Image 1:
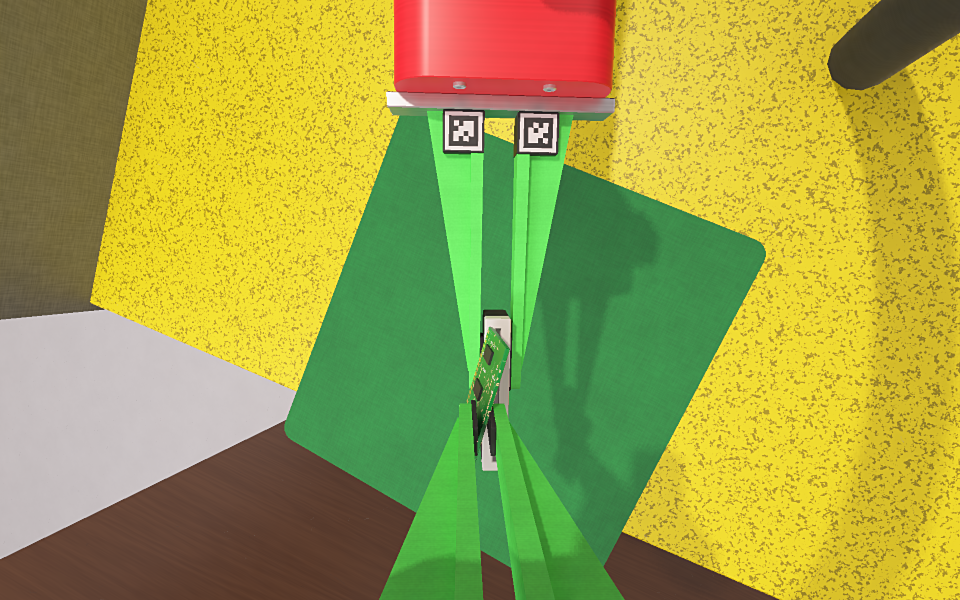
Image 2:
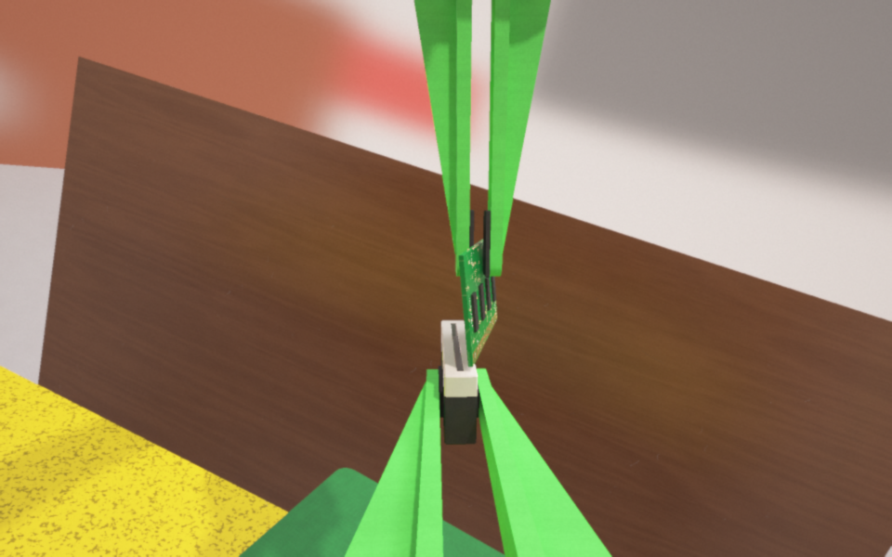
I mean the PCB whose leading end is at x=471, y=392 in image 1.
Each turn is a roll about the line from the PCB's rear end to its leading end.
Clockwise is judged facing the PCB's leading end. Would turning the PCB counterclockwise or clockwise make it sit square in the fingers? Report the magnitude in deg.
15 degrees clockwise
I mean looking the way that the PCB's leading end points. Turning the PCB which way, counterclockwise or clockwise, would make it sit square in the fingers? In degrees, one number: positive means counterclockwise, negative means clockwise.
15
